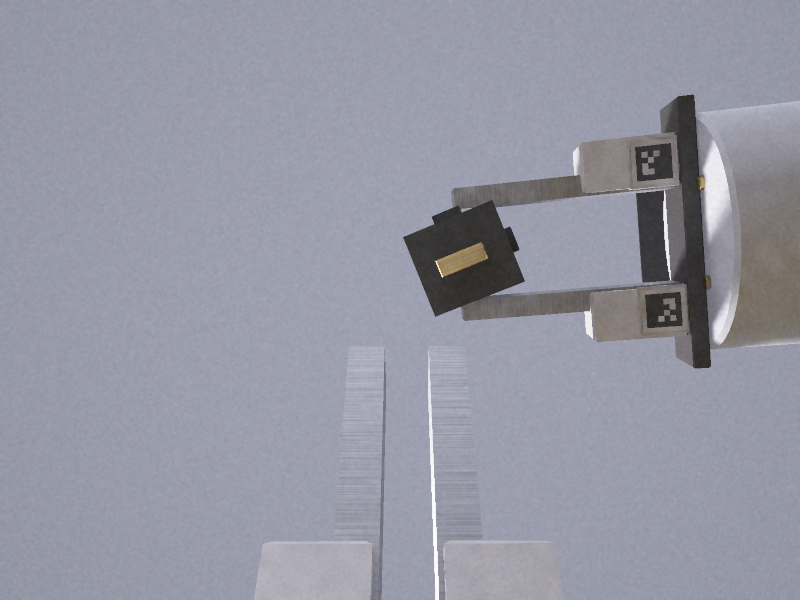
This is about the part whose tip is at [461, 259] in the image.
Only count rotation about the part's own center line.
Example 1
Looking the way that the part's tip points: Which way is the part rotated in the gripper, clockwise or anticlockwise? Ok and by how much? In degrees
clockwise, 17°
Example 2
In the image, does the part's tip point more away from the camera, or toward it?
toward
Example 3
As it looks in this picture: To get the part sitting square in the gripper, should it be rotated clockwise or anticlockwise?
clockwise
